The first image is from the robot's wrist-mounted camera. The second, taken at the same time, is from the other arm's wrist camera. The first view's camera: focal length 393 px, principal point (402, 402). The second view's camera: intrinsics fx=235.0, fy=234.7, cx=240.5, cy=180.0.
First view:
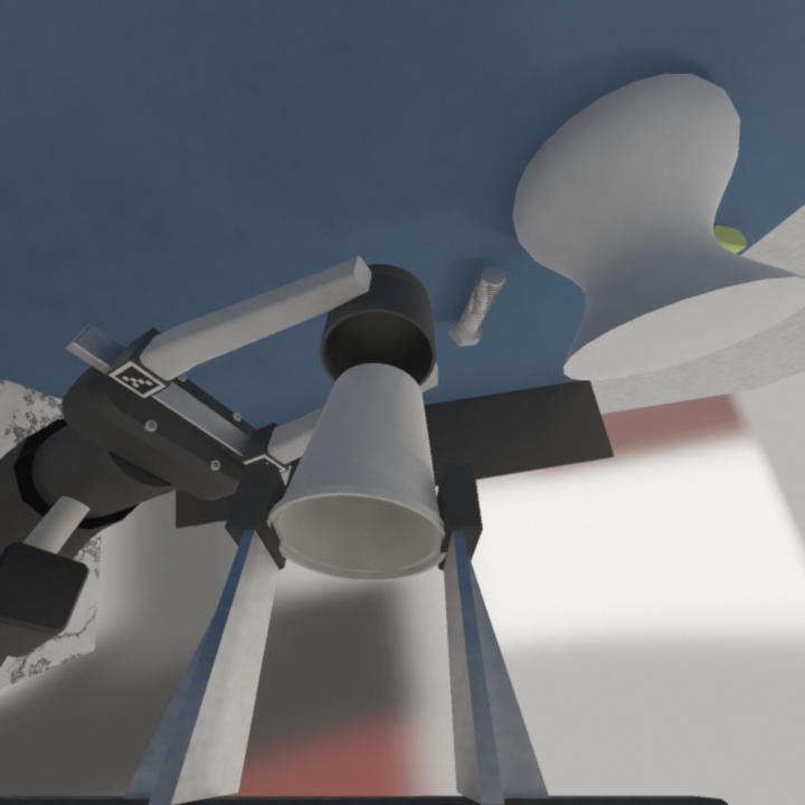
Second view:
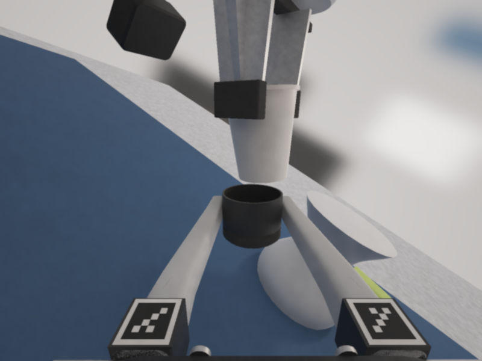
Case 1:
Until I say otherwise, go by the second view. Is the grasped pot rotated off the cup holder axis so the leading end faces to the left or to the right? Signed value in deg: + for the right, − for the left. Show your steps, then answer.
Leading end at (262, 176)
30 mm back along its center line: (261, 127)
If it were straight, that would be at (264, 127)
The difference has a component of 3.2 px to the left
At about 1.68 px/mm, that's 3.2 / 1.68 = 1.9 mm
Its tail end leans asin(1.9 / 30) = 4° that way, so its leading end points to the right
=> 4

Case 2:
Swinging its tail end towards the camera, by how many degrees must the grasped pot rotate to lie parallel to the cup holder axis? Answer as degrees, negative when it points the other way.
-1

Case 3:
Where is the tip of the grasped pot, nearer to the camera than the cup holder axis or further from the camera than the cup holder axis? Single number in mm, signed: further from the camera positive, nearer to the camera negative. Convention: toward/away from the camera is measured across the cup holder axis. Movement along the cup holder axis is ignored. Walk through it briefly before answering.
The second view: leading end at (262, 176), cup holder at (252, 192)
The first view: leading end at (377, 398), cup holder at (378, 358)
Let g be the gap along the axis, d the offset away from the second view's camera, and s the offset to the right in the second view
s ≈ 6.4 mm
In the second view it looks 10.6 mm out along the axis: 0.95 g + 0.32 d - 0.01 s = 10.6
In the first view it looks 0.7 mm across the axis (right is positive): 0.84 d + 0.54 s = 0.7
Solving: g = 12.3 mm, d = -3.3 mm
=> -3.3
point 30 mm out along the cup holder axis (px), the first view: (373, 424)
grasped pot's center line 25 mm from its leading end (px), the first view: (369, 457)
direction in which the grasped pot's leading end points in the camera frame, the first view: [0.05, -0.69, 0.72]
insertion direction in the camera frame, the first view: [0.00, -0.72, 0.69]
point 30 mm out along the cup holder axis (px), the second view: (253, 147)
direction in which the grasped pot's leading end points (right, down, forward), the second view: [0.06, 0.96, 0.29]
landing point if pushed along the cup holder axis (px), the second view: (262, 194)
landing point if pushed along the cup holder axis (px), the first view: (379, 374)

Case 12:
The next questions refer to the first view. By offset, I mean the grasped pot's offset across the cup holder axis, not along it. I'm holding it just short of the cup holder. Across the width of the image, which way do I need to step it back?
To the left.
